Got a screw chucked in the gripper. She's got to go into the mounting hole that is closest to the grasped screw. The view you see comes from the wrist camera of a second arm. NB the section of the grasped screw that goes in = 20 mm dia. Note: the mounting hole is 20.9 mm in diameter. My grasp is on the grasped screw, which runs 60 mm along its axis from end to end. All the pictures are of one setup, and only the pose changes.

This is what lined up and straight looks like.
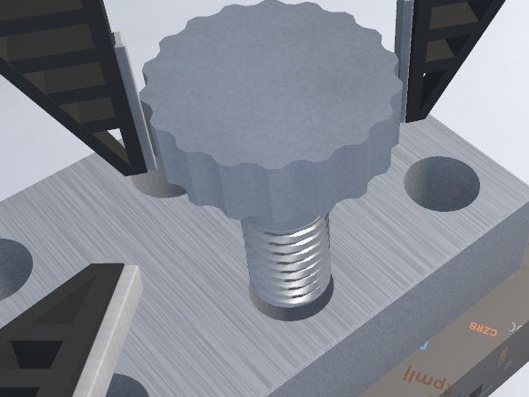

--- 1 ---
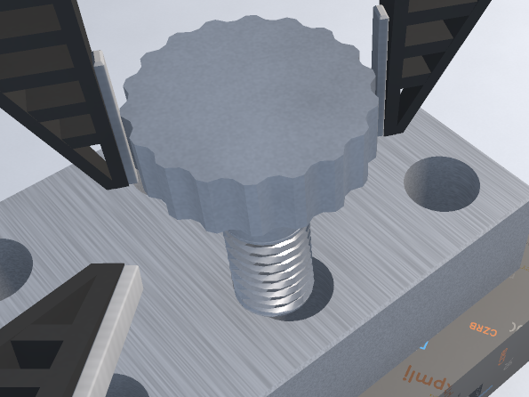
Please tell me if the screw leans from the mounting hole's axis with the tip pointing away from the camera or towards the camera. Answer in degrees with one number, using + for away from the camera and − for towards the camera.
0
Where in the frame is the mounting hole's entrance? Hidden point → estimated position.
(291, 286)
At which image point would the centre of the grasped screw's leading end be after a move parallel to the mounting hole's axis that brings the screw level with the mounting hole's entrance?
(273, 286)
